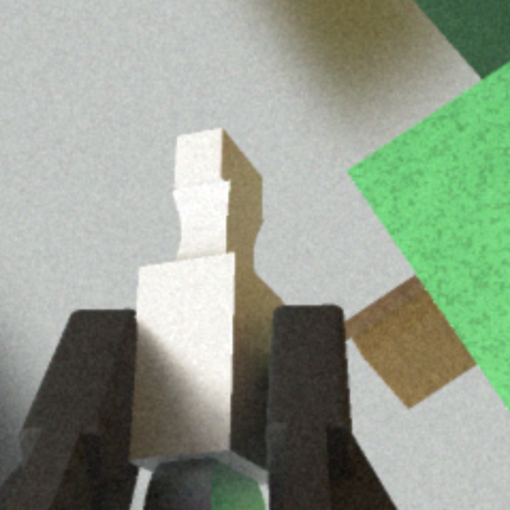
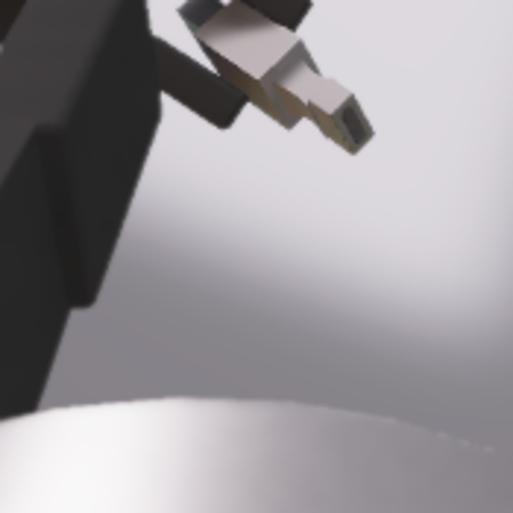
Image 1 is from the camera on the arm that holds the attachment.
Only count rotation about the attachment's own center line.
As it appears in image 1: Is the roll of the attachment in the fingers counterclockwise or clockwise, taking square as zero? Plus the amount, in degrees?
18° counterclockwise
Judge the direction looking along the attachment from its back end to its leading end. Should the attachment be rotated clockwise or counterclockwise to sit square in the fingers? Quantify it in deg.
18° clockwise
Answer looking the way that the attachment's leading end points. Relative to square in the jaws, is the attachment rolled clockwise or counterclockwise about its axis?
counterclockwise
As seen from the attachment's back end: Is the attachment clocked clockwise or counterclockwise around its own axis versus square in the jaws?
counterclockwise
